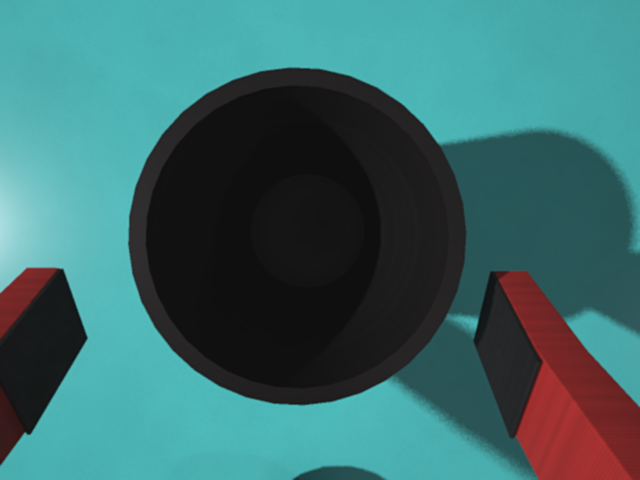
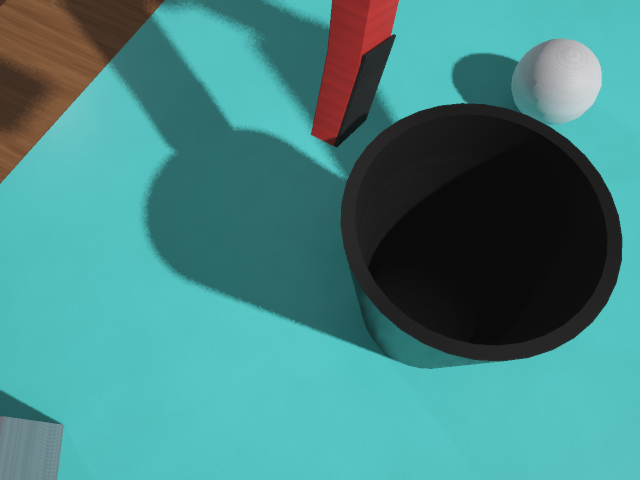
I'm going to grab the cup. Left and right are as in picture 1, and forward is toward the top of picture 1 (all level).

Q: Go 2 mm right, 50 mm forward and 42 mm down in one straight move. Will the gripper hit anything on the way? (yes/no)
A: no
